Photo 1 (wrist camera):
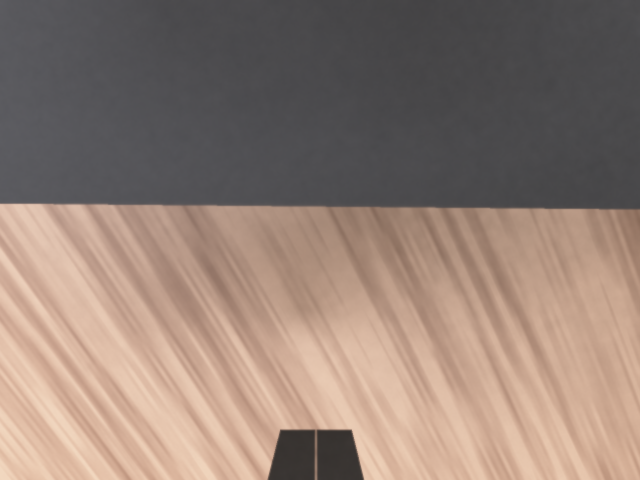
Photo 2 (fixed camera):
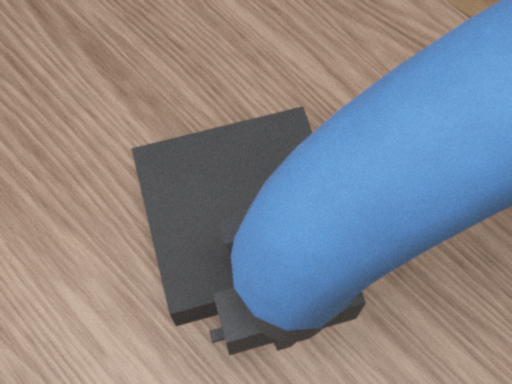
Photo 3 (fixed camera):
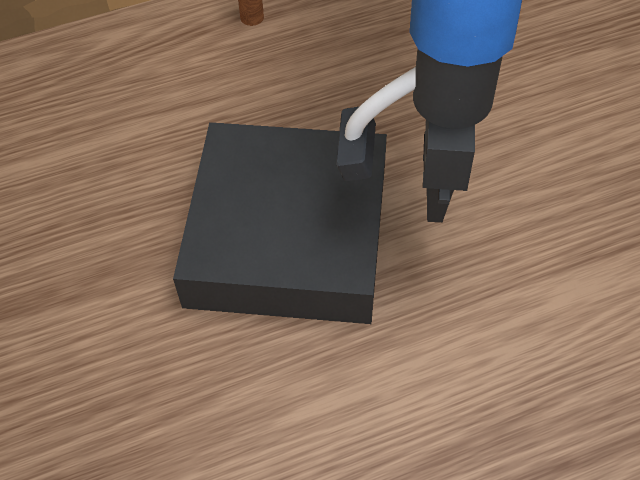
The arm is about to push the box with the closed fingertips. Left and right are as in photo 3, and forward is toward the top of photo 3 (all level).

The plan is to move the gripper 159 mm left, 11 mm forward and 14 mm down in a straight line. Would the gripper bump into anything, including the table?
Yes
